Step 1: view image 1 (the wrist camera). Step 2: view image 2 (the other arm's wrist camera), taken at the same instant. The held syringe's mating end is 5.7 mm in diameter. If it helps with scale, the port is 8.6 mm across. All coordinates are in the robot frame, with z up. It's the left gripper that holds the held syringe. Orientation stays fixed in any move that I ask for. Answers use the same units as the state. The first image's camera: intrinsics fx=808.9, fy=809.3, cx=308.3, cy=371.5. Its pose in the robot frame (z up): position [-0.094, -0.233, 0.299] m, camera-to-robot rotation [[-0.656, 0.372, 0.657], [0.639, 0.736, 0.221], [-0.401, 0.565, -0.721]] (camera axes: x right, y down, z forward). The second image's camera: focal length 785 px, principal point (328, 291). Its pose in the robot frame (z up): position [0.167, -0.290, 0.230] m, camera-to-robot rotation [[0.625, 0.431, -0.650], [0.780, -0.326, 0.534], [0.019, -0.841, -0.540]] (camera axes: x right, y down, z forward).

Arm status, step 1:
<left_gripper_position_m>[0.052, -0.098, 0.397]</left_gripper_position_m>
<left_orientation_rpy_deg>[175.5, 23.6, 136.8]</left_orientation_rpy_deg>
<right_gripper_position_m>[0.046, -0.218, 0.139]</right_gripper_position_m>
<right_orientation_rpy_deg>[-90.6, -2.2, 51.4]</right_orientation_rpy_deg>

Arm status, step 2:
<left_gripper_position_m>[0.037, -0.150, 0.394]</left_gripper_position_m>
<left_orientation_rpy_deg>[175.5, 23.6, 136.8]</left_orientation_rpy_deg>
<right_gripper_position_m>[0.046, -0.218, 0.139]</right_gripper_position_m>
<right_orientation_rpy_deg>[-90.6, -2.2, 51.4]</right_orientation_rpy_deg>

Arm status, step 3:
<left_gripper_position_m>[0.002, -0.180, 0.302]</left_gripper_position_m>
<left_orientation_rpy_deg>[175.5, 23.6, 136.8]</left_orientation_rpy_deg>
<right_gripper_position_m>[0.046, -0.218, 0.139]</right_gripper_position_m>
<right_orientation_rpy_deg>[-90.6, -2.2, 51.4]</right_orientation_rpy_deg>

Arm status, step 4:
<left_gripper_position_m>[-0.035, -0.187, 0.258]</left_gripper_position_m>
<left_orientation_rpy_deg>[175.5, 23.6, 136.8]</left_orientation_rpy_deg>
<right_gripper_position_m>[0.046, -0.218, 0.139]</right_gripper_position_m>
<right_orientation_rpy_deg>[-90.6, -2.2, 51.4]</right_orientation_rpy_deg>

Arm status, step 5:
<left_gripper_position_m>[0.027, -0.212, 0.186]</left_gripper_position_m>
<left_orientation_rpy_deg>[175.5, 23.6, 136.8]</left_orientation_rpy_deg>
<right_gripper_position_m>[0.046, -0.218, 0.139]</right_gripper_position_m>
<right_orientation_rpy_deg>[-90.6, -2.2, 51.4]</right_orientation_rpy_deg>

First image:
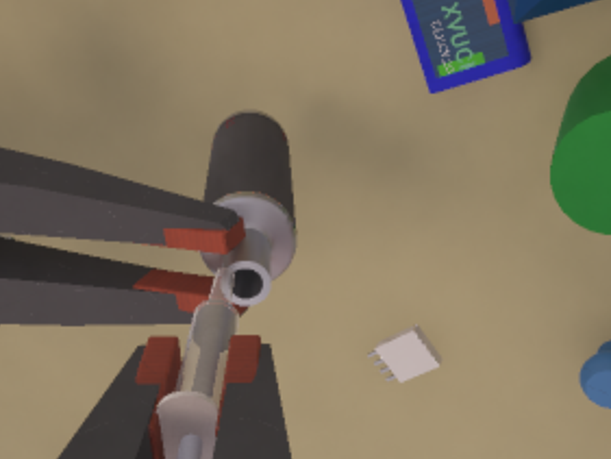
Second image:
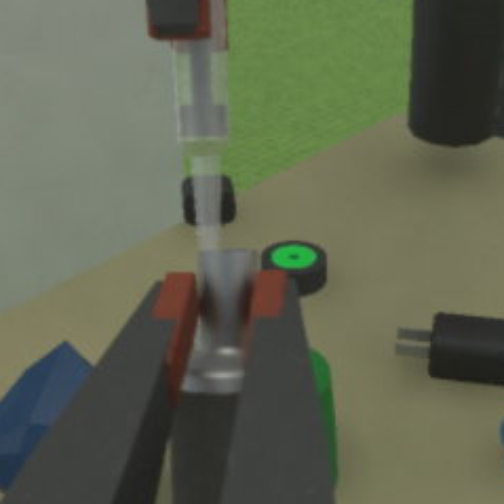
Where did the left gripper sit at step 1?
[0.052, -0.098, 0.397]

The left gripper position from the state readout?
[0.027, -0.212, 0.186]

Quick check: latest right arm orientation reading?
[-90.6, -2.2, 51.4]
